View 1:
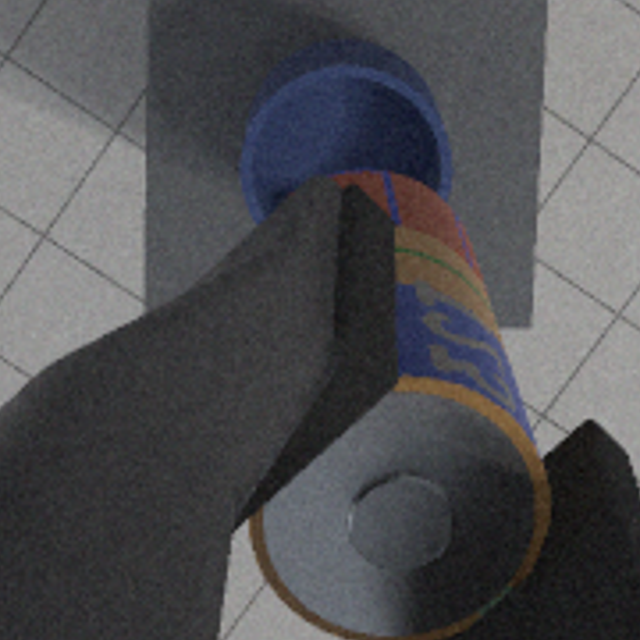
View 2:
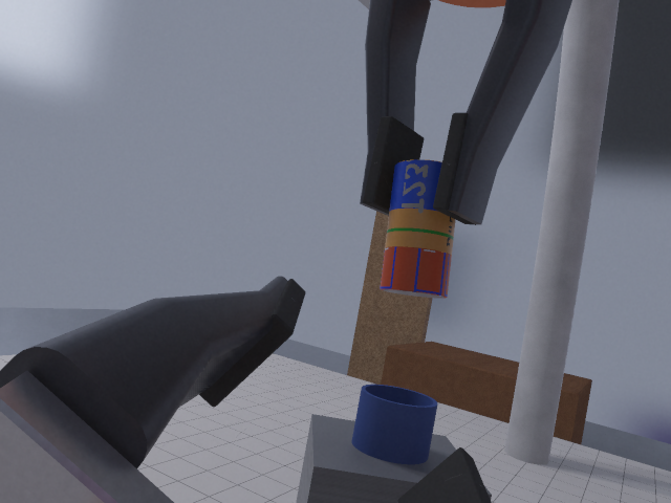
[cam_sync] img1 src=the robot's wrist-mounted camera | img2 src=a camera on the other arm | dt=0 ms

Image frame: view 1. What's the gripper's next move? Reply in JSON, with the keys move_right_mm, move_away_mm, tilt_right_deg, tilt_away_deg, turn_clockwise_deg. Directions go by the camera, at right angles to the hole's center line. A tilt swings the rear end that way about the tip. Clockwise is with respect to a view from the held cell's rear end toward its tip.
{"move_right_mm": -0.9, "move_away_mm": -2.1, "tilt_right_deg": -2, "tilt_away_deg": -6, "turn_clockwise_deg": 0}
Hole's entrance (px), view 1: (346, 170)
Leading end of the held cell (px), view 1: (361, 274)
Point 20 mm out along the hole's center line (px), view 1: (349, 210)
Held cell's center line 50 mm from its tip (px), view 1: (400, 516)
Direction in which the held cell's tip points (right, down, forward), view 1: [-0.06, -0.24, 0.97]
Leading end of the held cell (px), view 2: (413, 294)
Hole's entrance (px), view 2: (399, 395)
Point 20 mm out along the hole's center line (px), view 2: (408, 343)
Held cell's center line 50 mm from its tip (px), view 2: (427, 169)
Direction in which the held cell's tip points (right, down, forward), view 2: [-0.13, 0.99, -0.11]
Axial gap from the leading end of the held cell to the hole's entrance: 38.9 mm
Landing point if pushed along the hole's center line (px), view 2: (395, 393)
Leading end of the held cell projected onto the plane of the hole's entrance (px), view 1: (354, 184)
